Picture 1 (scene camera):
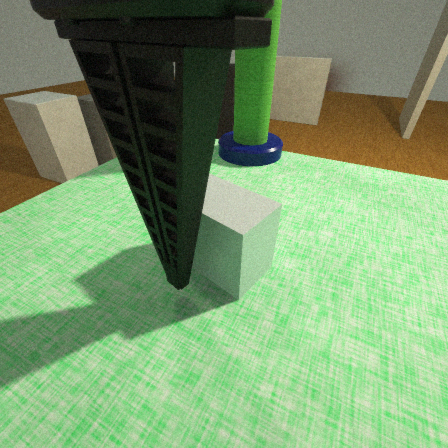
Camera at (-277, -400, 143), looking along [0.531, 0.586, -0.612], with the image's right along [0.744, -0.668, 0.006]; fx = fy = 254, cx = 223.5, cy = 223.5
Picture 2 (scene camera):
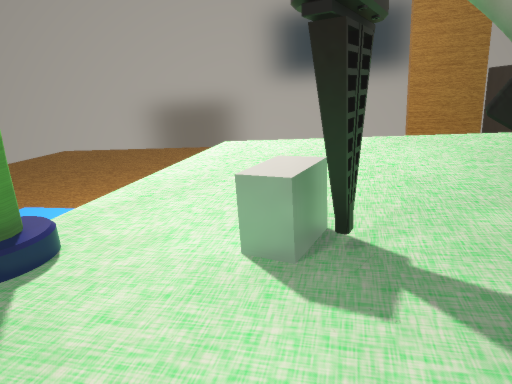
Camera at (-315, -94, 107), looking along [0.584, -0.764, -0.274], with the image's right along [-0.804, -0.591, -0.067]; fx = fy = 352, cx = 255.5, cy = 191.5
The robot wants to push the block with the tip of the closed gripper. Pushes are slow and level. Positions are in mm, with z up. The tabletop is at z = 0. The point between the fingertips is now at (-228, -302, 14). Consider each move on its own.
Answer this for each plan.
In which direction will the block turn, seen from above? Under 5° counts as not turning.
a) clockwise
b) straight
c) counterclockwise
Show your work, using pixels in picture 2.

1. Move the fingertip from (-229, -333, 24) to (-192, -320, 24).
Center of mass: (285, 203)
Path: (363, 202) to (309, 201)
Looking along the push, its line passes 19 mm right of the center of mass.
Pushing on the right turns it counterclockwise.
Answer: c

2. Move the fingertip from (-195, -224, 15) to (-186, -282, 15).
Center of mass: (285, 203)
Path: (231, 265) to (276, 227)
Looking along the push, its line passes 1 mm left of the center of mass.
That leaves almost no lever to turn it.
Answer: b

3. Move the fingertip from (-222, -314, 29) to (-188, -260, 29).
Center of mass: (285, 203)
Path: (343, 202) to (257, 218)
Looking along the push, its line passes 22 mm left of the center of mass.
Pushing on the left turns it clockwise.
Answer: a
